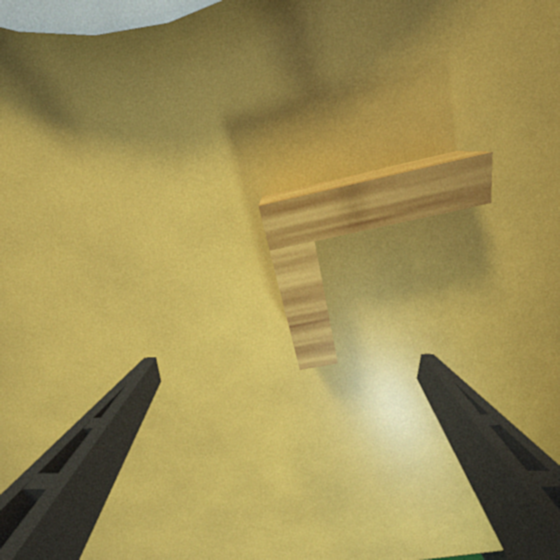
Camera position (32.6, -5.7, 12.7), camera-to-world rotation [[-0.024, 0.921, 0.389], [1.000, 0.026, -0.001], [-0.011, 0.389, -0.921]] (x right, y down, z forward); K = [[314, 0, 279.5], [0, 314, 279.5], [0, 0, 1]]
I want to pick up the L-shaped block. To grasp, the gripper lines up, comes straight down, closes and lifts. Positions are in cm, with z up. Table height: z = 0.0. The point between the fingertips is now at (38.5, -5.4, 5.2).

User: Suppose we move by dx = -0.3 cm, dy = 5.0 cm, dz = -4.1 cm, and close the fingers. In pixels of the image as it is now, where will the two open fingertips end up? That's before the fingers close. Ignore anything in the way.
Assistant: (317, 302) and (504, 299)

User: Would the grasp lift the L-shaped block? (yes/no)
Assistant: no

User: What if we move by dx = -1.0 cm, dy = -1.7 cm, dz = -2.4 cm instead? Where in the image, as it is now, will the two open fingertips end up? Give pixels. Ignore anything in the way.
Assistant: (131, 301) and (347, 298)

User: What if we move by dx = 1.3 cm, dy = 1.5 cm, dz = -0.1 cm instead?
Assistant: (213, 401) and (457, 399)

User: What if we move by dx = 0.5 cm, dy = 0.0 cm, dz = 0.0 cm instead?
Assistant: (161, 382) and (414, 379)
